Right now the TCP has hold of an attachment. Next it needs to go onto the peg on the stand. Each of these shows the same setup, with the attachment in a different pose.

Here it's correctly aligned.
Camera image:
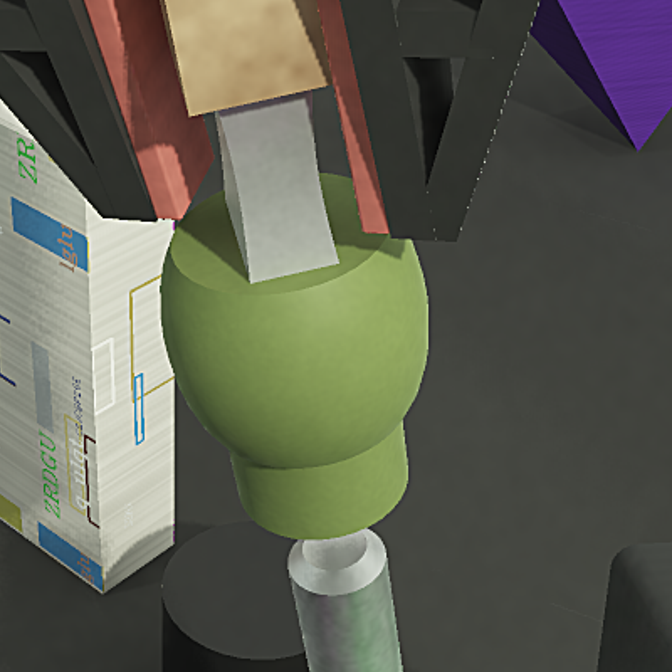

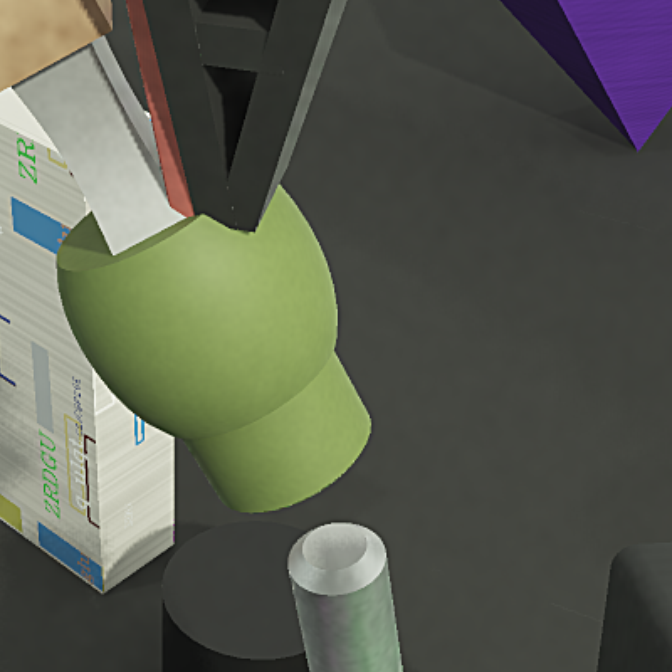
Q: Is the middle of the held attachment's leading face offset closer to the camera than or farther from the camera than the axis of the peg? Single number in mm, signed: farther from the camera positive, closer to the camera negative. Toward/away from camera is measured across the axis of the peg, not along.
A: +1.5

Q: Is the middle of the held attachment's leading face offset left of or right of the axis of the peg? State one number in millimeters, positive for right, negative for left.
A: -2.3

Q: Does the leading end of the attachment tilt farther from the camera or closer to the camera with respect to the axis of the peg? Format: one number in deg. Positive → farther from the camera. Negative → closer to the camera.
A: -9.8

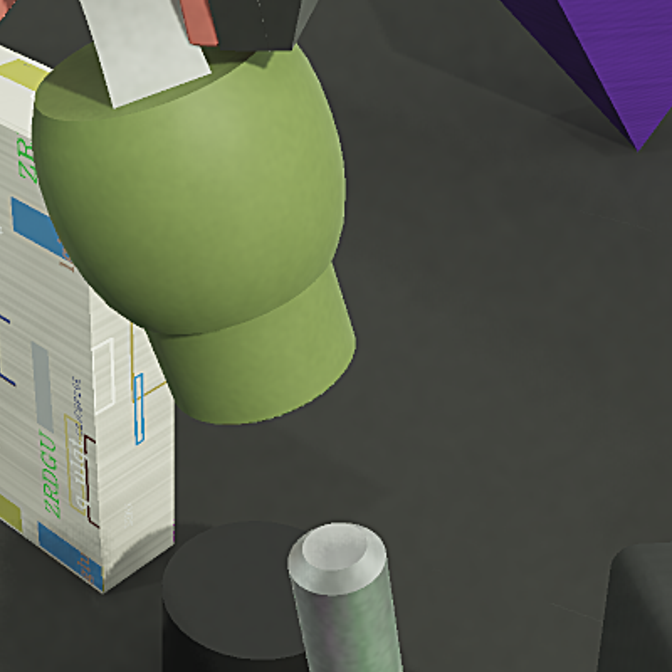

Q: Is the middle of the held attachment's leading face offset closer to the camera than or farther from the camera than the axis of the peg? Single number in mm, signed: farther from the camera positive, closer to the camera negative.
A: -4.1

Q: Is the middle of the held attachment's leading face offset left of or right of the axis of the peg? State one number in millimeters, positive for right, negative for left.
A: -3.4

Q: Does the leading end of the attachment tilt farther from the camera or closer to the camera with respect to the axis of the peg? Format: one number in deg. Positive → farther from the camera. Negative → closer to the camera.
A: -3.9

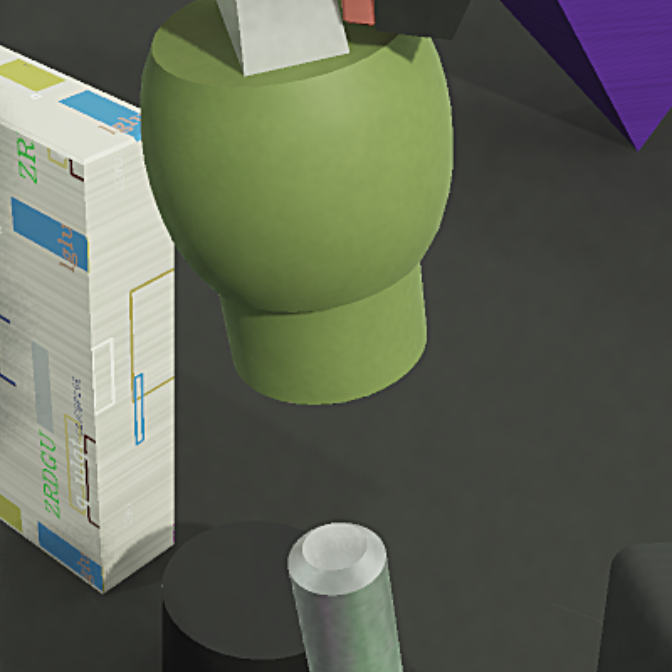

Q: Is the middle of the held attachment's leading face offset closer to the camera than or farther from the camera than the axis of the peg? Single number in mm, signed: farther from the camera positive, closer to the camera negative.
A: -4.9

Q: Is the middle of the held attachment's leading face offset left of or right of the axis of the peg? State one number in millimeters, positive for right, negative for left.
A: +2.5

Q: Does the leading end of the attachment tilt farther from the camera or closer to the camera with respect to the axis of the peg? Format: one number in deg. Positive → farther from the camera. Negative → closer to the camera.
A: 0.0

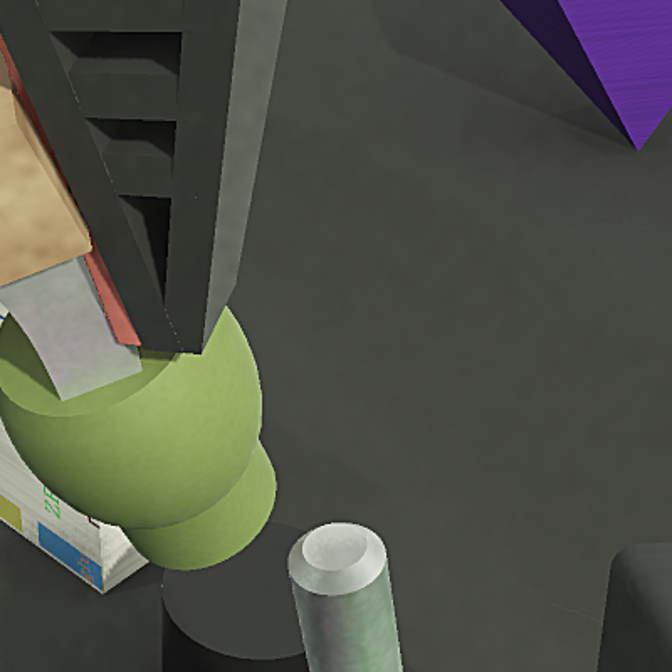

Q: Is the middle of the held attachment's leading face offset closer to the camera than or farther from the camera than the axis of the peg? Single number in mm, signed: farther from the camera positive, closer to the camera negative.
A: +6.5

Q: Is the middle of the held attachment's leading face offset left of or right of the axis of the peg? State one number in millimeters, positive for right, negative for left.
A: -12.1

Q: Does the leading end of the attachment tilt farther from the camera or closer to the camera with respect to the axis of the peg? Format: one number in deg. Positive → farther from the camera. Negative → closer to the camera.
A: +12.0

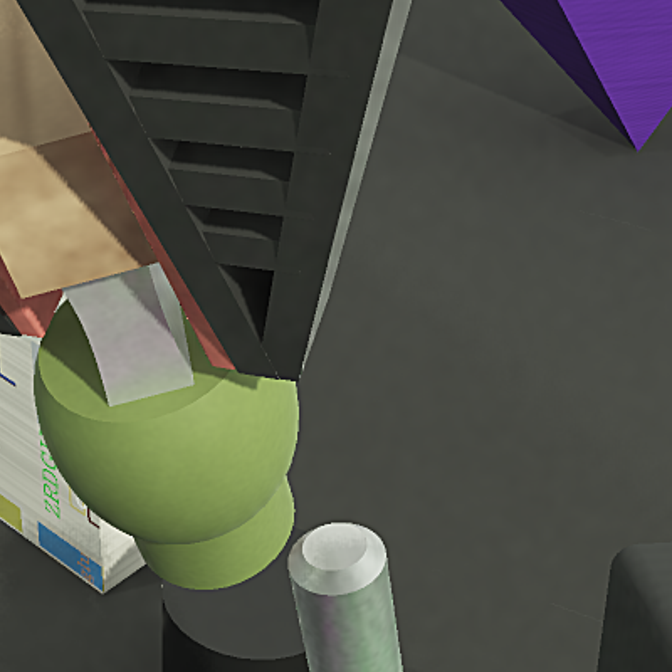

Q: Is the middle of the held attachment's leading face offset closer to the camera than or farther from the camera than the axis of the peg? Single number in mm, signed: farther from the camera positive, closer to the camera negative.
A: +4.0

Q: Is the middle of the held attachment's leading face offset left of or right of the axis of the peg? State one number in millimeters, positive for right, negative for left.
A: -11.0

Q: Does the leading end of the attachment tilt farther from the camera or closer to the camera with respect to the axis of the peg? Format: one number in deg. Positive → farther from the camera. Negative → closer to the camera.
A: +11.2

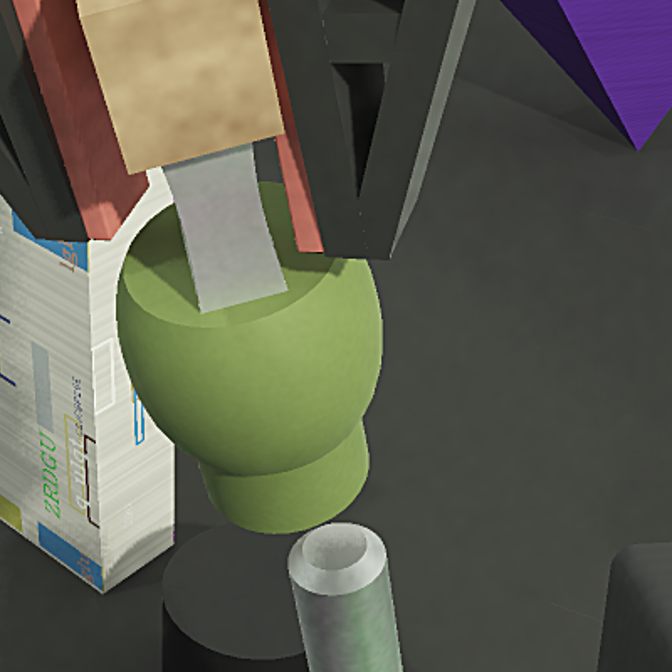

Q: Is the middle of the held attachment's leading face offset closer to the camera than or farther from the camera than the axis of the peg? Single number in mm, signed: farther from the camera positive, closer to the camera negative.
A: +3.7

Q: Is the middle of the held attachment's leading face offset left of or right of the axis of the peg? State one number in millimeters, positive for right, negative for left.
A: -3.2

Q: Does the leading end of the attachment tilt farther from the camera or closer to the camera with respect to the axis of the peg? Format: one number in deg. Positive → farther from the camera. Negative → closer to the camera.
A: +6.9

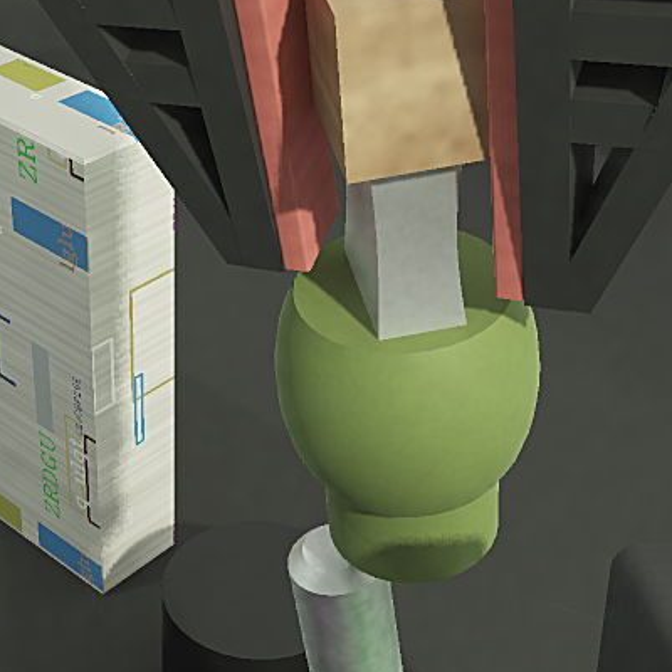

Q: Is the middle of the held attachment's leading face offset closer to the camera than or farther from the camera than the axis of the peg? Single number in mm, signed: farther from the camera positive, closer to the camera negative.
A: -1.3

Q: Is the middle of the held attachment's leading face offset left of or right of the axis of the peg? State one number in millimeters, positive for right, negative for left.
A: +7.8

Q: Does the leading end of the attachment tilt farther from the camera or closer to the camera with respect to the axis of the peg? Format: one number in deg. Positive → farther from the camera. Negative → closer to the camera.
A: +1.4
